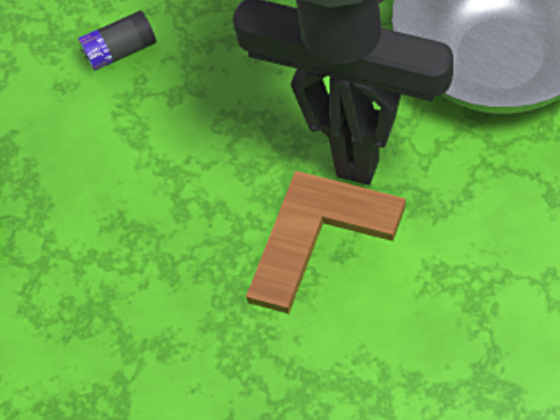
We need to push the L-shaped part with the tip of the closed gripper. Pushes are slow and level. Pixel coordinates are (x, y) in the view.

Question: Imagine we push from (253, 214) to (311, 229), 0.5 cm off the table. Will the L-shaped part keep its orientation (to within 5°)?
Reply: Yes
